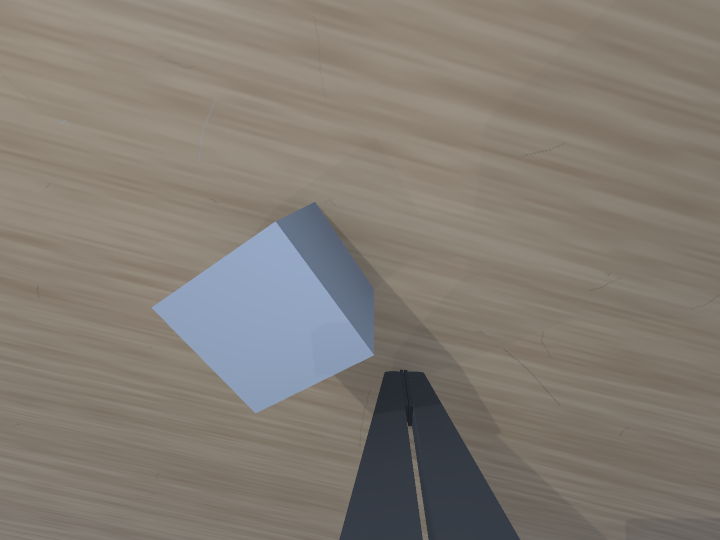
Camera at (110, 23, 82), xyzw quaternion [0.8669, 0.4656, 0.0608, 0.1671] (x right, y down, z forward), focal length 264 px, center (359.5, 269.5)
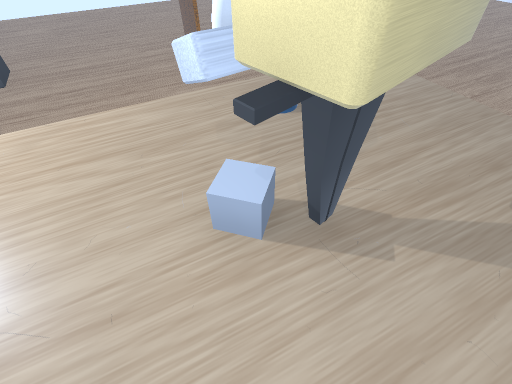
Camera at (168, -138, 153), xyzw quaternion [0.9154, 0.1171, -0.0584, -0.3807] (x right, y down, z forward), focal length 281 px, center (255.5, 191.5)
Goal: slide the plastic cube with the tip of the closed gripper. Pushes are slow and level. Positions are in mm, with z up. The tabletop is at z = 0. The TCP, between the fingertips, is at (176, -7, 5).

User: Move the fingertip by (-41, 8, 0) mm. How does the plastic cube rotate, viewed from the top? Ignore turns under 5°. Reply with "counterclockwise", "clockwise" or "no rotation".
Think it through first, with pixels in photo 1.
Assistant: The push goes from (403, 379) to (357, 282).
In photo 1, it goes mostly up.
The center of mass is at (288, 296). Projected to the push's height, it's at (300, 279).
The push's line passes right of the center of mass.
Pushing up, right of the center of mass, turns it counterclockwise.
Answer: counterclockwise
